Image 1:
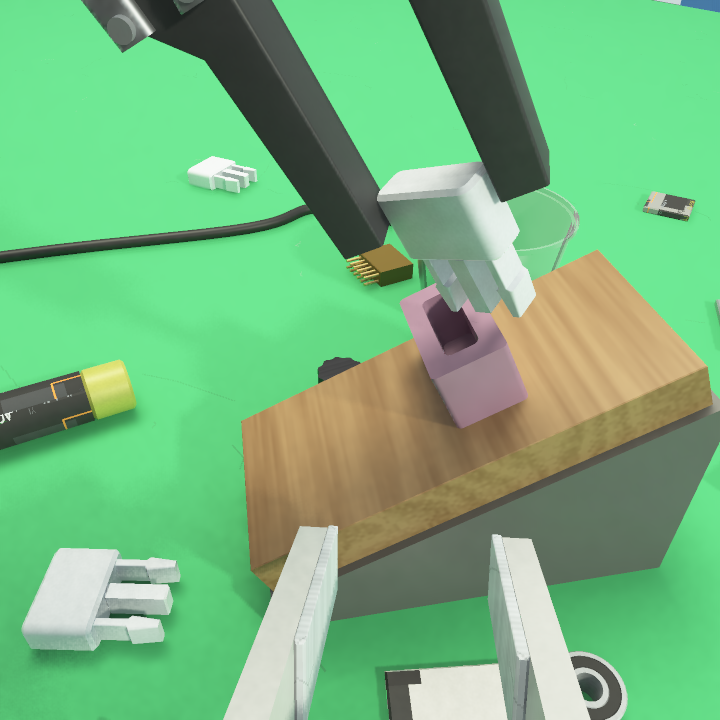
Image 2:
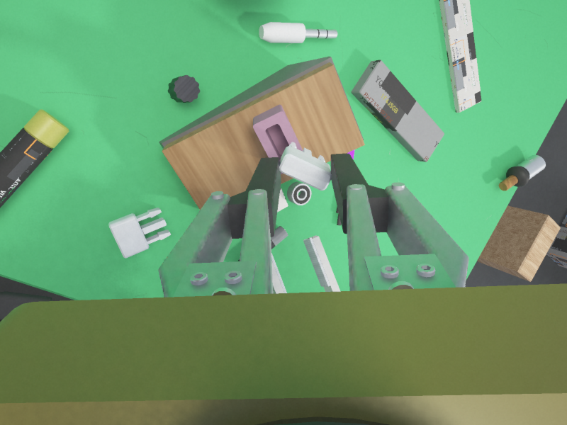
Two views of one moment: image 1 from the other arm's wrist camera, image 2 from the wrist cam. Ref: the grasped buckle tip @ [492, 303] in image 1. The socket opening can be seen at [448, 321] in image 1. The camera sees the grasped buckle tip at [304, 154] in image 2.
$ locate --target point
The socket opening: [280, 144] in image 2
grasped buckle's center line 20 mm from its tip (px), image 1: [456, 233]
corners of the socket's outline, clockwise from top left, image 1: [420, 303], [451, 288], [480, 341], [445, 357]
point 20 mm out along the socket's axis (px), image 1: [419, 259]
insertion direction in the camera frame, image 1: [0.41, 0.66, 0.62]
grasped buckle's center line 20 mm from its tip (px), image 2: [305, 164]
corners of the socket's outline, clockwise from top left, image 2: [264, 129], [278, 122], [295, 158], [282, 164]
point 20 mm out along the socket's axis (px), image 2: [282, 155]
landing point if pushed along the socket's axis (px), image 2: [303, 150]
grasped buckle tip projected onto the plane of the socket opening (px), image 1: [501, 324]
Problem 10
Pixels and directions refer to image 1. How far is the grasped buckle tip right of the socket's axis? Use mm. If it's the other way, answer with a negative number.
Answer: 11.0
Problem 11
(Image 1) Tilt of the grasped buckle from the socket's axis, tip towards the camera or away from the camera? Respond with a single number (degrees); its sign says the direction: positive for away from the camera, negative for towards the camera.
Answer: -4.9
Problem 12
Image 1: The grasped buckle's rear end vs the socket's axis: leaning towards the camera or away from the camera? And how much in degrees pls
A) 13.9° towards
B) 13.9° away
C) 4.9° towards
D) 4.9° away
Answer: D
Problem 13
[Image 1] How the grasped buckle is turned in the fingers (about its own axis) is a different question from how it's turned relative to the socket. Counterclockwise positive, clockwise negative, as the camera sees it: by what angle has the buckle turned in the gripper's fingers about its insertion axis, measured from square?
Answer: -29.1°
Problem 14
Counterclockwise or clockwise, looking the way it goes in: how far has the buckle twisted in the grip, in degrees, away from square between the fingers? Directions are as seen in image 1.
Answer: clockwise, 29.1 degrees
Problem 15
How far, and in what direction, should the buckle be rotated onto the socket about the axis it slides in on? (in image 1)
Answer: 39.2 degrees clockwise
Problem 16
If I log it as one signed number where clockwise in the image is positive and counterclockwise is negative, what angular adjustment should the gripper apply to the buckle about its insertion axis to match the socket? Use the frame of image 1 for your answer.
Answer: 39.2°
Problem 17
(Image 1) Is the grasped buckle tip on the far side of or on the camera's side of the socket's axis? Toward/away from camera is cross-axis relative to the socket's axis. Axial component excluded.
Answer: camera's side
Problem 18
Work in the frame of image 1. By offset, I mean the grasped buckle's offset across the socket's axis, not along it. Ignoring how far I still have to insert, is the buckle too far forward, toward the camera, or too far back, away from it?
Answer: It's too far forward.
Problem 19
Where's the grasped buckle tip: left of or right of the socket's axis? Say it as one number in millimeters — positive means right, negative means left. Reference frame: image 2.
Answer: 12.0
